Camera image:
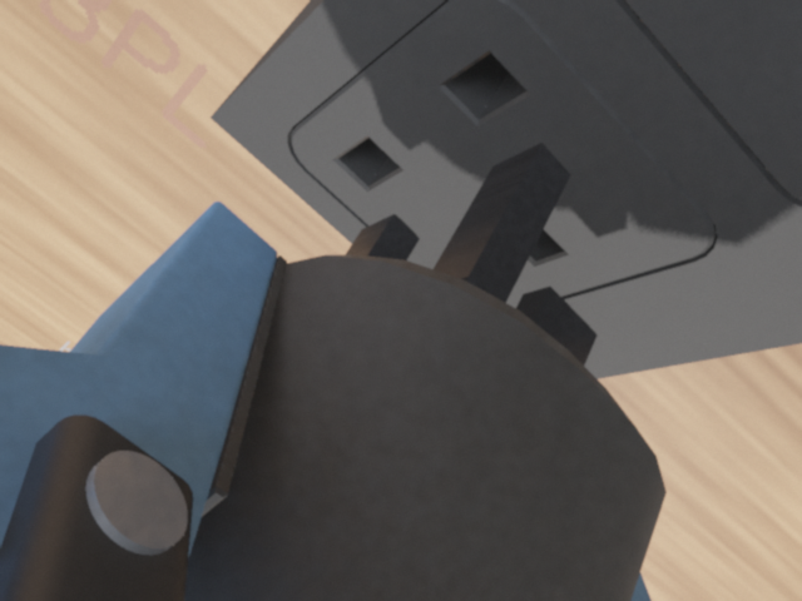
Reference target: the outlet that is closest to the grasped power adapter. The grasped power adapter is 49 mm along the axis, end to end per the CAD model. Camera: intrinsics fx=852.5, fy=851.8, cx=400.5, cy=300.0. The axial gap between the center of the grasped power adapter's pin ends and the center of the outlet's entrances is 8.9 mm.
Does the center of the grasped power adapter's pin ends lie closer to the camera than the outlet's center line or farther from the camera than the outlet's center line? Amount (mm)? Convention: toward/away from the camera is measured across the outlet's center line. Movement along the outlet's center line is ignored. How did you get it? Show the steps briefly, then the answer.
Tip at x=516, y=264, outlet at x=479, y=189
Gap along the axis ≈ 8.9 mm
Pushed straight in, it lands at x=547, y=204
Its miss has a component of 19.2 px closer to the camera
Scale that way ≈ 5.77 px/mm
Offset = 19.2 / 5.77 = 3.3 mm
Final answer: closer, 3.3 mm
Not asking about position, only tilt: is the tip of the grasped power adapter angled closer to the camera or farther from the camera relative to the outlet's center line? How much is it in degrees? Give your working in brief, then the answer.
If it were straight, the grasped power adapter would be seen about 55° from end-on
It's seen about 54° from end-on
Its tail end leans 55 - 54 = 1° closer to the camera, so its tip points farther from the camera
Final answer: farther, 1°
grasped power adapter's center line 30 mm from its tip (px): x=386, y=517
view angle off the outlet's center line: 52°
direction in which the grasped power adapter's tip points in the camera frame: [0.44, -0.74, 0.51]
